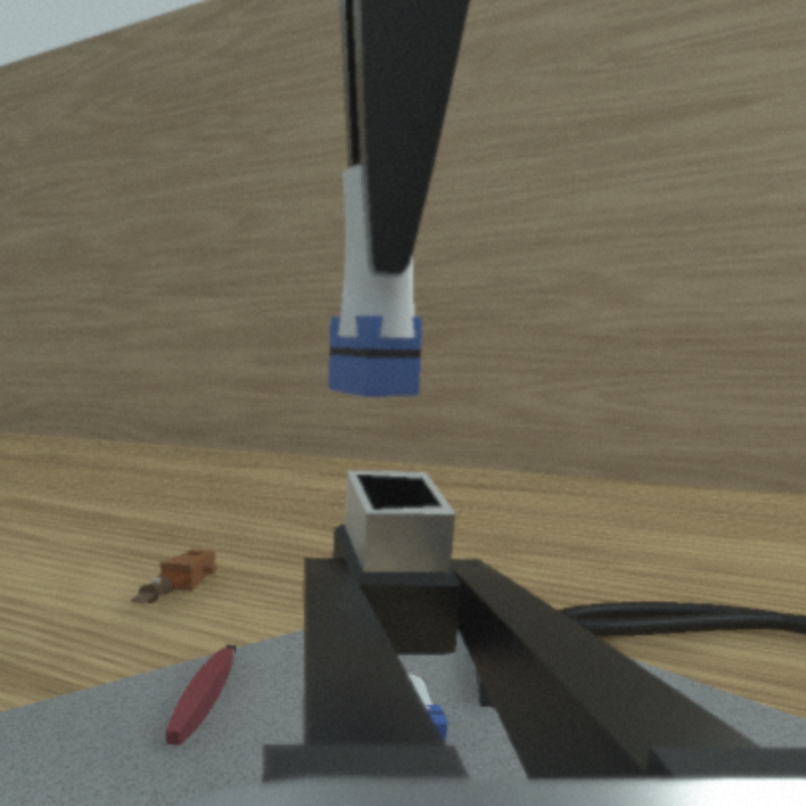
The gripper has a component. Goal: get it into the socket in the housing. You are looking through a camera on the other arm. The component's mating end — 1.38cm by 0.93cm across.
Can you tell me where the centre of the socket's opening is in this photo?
[398, 491]

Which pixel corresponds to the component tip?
[374, 393]

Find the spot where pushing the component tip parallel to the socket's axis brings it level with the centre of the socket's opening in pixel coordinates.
[367, 497]

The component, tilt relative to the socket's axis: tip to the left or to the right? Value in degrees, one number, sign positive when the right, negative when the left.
+2.0

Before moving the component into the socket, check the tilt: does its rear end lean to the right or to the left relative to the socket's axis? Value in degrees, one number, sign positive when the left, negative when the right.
+2.0

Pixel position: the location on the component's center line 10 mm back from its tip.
[376, 327]

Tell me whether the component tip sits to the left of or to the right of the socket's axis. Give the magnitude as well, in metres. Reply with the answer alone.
0.0047 m left

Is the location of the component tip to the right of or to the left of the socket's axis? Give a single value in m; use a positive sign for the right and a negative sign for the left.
-0.0047

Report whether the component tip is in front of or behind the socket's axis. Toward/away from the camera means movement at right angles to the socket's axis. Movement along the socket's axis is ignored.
In front

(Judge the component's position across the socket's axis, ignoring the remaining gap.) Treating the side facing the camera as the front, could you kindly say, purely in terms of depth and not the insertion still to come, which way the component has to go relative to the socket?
Toward the back

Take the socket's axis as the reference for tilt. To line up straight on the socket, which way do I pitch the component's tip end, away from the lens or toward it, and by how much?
Away from the lens, 10.4°

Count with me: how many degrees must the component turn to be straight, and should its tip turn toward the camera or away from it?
10.4 degrees, away from the camera.

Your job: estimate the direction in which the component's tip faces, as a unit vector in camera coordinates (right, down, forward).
[-0.02, 1.00, 0.08]

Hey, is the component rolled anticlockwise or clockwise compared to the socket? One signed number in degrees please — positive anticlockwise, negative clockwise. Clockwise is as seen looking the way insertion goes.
+14.2
